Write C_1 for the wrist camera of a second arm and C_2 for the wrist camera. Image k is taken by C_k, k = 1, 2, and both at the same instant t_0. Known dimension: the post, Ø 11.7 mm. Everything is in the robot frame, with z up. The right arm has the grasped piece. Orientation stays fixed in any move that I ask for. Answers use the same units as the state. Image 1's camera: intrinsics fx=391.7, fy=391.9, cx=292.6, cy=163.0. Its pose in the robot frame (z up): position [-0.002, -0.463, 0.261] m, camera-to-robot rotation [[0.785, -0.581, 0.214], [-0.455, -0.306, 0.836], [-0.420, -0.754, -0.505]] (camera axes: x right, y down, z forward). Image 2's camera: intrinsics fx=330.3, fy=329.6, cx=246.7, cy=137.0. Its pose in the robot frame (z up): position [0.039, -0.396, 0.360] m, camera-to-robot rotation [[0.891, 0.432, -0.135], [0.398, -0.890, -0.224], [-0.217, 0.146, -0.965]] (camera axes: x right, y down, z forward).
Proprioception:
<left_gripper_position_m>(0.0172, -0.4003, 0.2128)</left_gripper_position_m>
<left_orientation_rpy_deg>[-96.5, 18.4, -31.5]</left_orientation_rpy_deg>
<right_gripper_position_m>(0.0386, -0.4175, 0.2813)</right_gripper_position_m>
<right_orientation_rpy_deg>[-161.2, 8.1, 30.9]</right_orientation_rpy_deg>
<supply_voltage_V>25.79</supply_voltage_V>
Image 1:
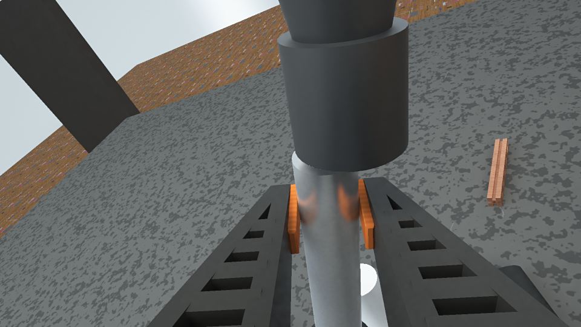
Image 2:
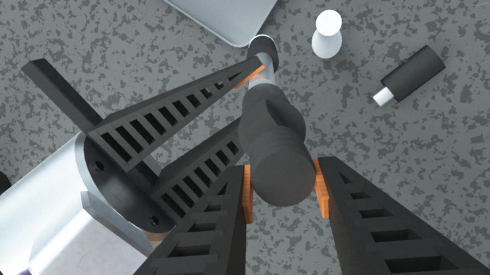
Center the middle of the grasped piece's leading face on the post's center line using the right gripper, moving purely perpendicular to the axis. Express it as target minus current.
(-0.0026, 0.0038, 0.0014)
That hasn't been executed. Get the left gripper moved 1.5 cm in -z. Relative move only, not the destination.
(0.0000, 0.0000, -0.0150)
